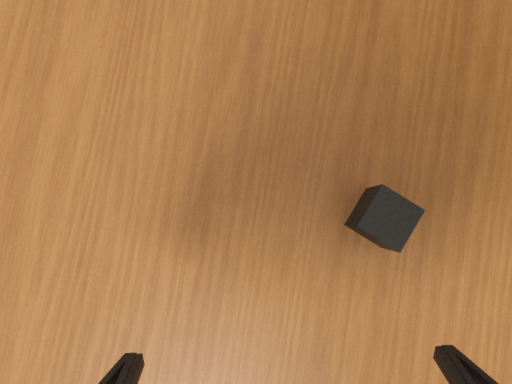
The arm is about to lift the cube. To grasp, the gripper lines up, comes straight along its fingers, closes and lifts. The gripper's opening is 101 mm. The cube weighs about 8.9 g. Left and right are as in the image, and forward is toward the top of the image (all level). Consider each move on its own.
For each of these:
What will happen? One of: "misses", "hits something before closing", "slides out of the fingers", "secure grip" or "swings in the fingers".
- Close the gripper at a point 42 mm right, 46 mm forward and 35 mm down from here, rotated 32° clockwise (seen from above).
secure grip
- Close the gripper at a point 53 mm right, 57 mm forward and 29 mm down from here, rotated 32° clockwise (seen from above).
secure grip
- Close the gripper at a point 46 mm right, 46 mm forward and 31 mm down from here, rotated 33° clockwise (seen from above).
secure grip
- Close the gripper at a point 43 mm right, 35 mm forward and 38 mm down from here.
slides out of the fingers
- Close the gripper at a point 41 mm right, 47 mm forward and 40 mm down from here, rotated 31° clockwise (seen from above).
secure grip
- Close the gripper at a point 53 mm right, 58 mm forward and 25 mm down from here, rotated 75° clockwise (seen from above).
slides out of the fingers
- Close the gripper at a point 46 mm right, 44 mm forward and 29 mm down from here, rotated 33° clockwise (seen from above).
secure grip
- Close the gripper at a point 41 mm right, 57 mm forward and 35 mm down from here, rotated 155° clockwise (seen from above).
slides out of the fingers
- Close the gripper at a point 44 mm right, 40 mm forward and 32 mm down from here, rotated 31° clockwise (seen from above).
secure grip
